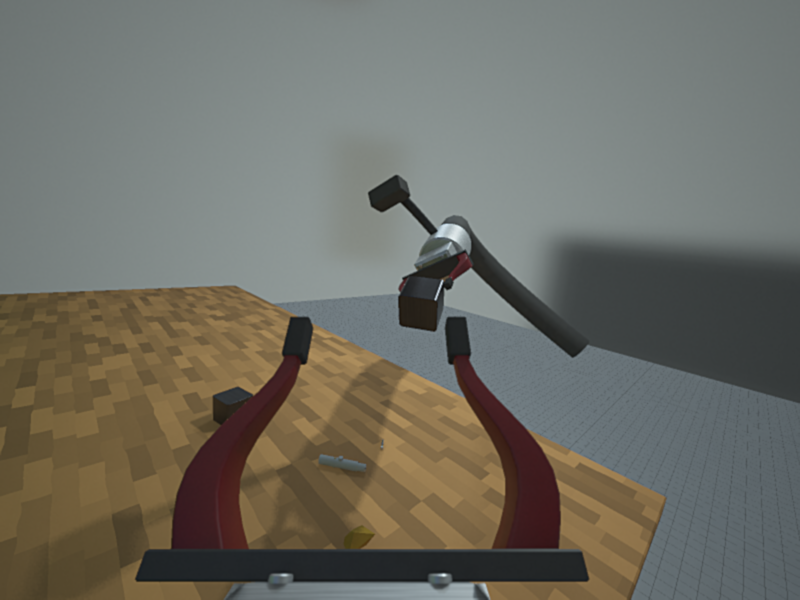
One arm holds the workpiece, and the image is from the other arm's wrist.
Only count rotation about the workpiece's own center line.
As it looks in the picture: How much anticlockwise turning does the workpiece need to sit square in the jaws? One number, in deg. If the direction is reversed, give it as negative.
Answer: 31

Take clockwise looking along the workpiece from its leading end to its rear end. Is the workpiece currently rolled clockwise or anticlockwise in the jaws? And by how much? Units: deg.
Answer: Clockwise, 31°

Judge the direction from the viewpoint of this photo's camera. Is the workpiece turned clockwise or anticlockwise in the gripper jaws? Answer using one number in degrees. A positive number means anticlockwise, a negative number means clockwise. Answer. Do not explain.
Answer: -31
